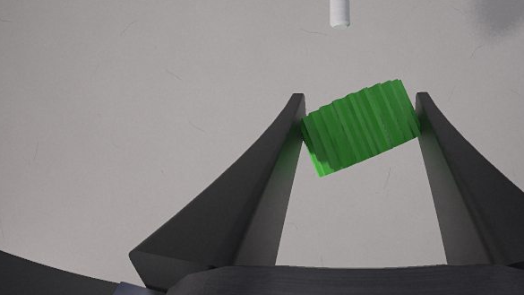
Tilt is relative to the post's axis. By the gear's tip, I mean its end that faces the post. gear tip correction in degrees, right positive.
21

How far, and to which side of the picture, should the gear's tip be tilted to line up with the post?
21° to the right

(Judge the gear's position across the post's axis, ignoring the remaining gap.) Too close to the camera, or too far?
Too far.

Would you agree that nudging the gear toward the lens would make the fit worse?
No

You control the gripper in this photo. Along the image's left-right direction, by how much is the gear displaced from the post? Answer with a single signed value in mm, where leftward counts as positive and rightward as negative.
-3.3 mm
